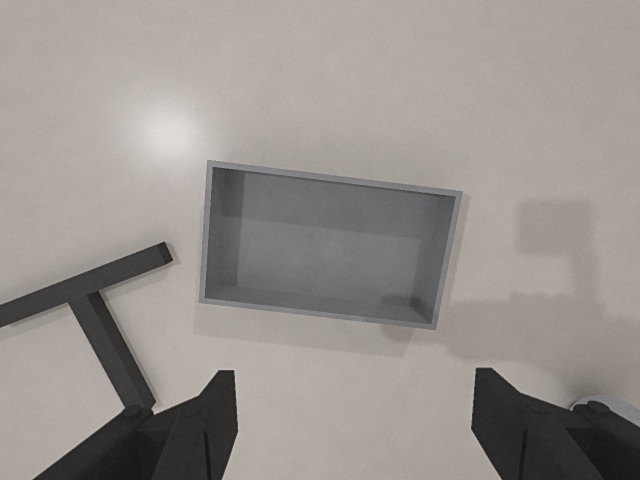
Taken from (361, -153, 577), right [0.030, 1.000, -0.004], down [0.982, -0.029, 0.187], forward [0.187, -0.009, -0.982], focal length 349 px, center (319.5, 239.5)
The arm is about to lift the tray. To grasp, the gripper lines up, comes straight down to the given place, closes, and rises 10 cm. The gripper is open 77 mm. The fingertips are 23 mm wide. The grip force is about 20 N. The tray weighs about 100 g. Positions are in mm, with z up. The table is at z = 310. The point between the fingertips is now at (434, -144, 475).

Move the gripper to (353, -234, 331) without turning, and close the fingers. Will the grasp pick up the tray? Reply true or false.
false

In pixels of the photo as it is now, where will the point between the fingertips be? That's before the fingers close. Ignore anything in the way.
(204, 165)

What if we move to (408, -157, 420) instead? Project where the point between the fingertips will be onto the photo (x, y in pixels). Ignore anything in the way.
(316, 275)

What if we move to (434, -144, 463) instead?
(351, 377)

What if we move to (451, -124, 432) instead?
(389, 372)

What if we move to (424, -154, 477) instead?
(323, 374)

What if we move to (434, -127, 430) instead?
(382, 335)
